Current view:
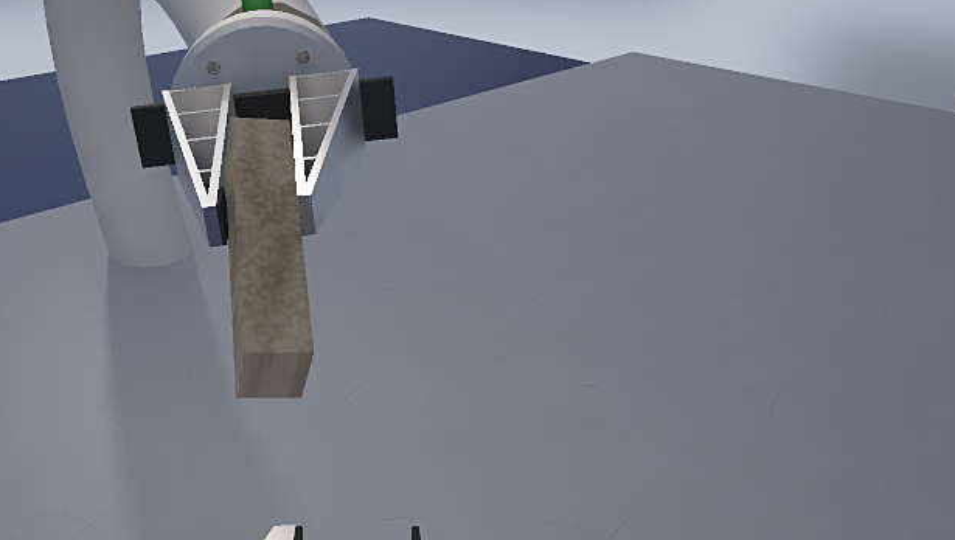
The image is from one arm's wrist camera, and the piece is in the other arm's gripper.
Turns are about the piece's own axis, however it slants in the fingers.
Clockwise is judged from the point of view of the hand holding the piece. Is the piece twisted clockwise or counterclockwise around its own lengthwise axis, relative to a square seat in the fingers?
Counterclockwise
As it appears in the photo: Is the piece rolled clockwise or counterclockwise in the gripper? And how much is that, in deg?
Clockwise, 13.5°
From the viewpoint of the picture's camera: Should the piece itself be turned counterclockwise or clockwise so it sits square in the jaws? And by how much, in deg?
Counterclockwise, 13.5°
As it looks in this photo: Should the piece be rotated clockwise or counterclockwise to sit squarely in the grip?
Counterclockwise
